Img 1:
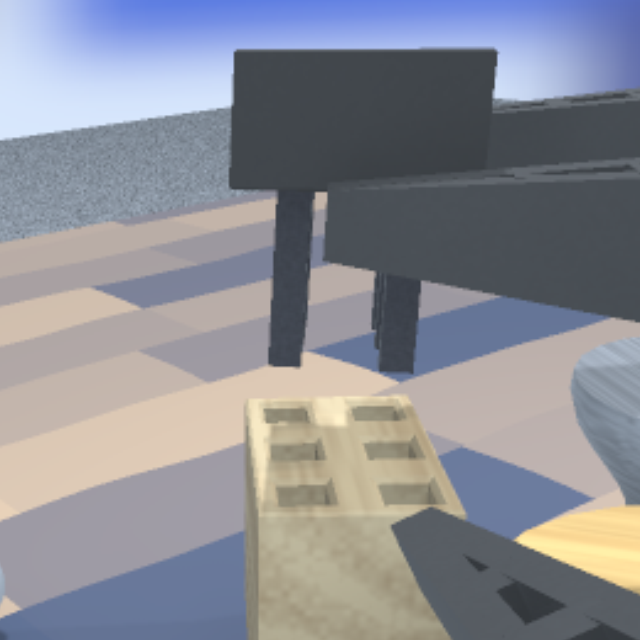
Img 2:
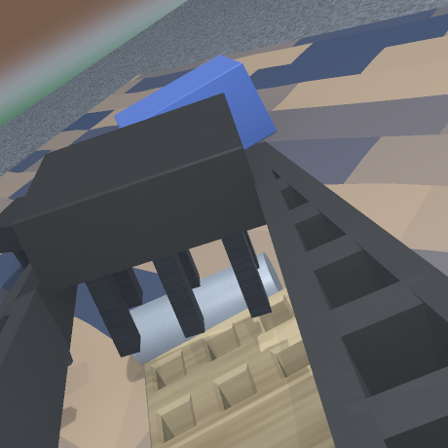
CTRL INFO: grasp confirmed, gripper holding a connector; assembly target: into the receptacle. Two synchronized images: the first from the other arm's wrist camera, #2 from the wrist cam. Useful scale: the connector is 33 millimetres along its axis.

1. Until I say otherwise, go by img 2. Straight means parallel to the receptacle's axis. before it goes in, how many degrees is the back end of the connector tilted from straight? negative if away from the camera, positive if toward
+4°

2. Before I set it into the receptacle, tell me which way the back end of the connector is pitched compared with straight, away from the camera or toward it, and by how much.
Toward the camera by 4°

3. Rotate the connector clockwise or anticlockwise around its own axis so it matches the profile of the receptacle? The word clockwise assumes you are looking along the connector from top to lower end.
Anticlockwise

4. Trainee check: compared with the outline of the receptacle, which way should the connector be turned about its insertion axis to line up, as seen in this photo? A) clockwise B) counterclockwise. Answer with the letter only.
B

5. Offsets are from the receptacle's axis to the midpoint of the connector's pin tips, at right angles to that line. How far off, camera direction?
0.8 mm too far from the camera.

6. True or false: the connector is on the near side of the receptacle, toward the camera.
False

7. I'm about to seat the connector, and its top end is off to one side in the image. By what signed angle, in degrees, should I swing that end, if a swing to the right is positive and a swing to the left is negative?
-7°

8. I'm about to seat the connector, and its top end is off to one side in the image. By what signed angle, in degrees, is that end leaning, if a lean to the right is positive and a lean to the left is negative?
7°

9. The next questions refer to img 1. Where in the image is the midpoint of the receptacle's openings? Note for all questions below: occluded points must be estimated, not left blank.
(341, 447)

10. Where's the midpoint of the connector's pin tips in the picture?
(339, 344)

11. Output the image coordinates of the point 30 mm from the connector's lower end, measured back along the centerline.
(357, 86)

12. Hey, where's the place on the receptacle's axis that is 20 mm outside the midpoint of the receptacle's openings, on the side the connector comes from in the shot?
(347, 295)

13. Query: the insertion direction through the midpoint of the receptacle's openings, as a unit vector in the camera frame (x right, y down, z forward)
[0.05, 0.92, 0.39]

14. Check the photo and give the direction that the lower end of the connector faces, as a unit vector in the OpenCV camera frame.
[-0.01, 0.96, 0.28]

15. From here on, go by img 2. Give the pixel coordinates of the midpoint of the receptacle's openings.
(227, 362)

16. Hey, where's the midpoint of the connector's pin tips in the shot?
(192, 304)

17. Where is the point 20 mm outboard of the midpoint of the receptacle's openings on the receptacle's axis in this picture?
(178, 280)

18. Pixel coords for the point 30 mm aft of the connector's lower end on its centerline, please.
(135, 166)

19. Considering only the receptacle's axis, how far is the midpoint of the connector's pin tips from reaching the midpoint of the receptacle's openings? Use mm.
13.9 mm

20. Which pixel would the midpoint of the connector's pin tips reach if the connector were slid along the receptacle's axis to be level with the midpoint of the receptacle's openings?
(225, 360)

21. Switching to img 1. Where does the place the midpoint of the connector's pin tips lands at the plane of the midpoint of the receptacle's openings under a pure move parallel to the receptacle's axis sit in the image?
(335, 447)
